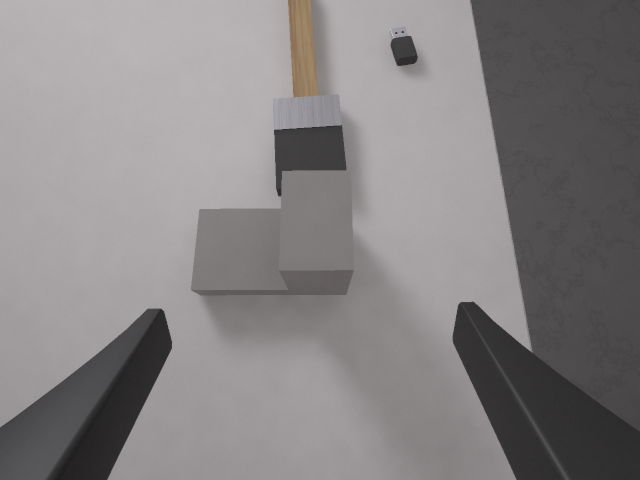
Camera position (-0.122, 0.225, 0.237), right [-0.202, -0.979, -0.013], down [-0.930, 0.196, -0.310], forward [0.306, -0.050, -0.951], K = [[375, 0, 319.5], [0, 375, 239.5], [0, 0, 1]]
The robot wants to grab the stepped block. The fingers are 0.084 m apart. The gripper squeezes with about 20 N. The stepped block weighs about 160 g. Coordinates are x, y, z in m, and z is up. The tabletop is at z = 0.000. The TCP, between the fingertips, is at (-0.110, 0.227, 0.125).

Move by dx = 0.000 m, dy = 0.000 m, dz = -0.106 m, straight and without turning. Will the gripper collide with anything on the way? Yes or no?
No

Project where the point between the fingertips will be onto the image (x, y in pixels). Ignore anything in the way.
(317, 342)
